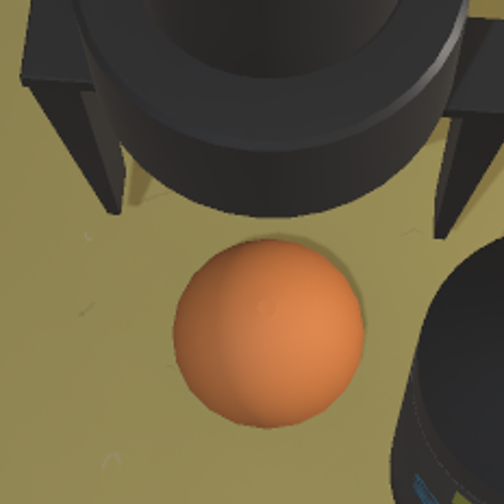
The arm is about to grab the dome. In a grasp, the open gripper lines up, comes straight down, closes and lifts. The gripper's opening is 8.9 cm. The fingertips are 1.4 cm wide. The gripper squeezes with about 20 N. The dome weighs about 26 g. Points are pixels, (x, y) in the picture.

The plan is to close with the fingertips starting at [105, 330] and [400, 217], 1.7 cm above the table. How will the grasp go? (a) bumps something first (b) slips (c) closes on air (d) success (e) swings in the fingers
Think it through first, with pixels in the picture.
Way in: clear.
The fingers overlap it by 1.0 cm from their tips.
They meet a corner or a slope.
That's too steep for friction to hold.
Answer: b
